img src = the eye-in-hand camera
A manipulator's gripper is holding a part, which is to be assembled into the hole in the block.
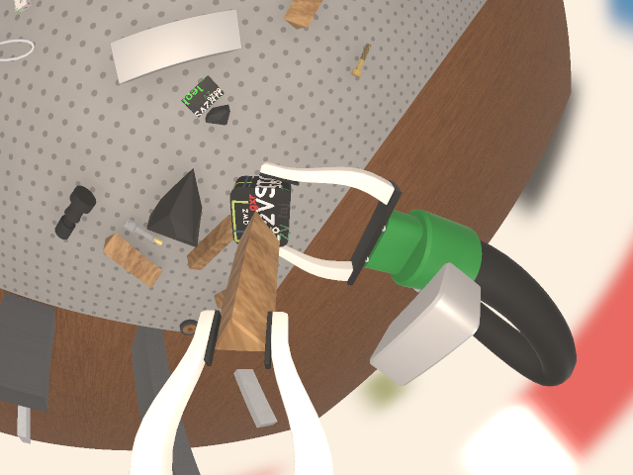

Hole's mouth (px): (259, 232)
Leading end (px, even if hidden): (258, 231)
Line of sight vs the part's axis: 34°
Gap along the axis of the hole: 10 mm
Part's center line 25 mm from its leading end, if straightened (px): (253, 252)
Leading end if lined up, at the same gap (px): (257, 239)
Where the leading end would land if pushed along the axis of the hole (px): (259, 224)
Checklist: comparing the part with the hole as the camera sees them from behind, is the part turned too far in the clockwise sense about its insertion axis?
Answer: No
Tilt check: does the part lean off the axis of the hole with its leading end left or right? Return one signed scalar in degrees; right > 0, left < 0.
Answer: 0
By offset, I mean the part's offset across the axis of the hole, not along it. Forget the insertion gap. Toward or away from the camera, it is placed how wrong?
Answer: Too much toward the camera
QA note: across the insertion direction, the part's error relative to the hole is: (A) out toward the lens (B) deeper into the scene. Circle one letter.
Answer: A
